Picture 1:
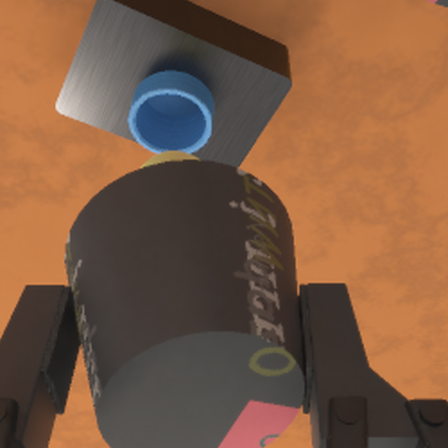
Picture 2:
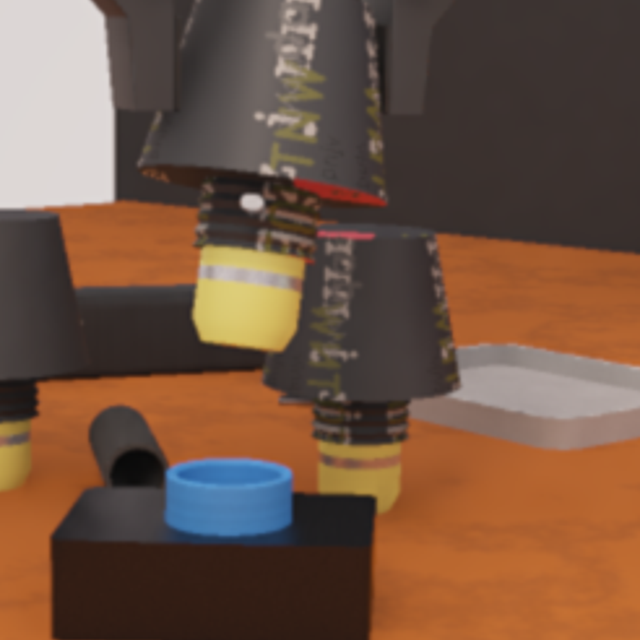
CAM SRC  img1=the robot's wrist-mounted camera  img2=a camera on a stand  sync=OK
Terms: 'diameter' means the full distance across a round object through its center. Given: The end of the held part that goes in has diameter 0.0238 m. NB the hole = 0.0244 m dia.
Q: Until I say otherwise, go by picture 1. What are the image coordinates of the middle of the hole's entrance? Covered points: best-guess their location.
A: [170, 124]
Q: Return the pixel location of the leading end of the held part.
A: [171, 176]
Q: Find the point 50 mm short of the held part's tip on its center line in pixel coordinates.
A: [187, 292]
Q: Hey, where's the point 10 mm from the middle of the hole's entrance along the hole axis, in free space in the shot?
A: [167, 142]
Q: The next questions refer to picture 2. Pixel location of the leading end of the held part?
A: [241, 345]
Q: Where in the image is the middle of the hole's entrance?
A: [229, 472]
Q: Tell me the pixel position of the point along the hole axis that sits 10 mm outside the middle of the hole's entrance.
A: [230, 429]
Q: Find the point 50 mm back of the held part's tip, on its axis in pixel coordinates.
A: [270, 132]
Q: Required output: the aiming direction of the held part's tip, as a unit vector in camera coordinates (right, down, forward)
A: [-0.13, 0.99, -0.03]
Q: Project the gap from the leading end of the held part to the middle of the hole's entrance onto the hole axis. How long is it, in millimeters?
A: 29.3 mm
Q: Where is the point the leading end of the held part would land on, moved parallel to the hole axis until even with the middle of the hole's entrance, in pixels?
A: [240, 469]
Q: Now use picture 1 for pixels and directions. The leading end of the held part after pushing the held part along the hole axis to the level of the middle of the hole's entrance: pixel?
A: [179, 120]
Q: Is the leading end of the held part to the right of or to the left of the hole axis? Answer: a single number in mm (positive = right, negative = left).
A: 2.9
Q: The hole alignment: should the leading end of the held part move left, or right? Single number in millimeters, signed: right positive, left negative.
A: -2.9
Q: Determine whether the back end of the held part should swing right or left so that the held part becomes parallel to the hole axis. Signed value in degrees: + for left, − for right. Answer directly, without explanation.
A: 8.6
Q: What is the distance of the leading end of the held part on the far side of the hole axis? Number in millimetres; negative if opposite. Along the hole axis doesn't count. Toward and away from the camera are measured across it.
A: -2.3
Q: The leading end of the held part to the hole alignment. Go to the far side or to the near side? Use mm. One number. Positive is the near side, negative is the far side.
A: -2.3
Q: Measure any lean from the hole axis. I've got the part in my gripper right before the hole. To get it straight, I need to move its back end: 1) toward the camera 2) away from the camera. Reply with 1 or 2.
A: 2
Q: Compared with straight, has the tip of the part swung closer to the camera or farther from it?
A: farther
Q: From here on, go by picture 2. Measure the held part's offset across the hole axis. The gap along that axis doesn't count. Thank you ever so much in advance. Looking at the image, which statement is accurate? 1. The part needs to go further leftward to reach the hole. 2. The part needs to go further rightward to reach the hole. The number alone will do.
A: 1
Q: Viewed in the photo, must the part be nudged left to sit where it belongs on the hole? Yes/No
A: Yes
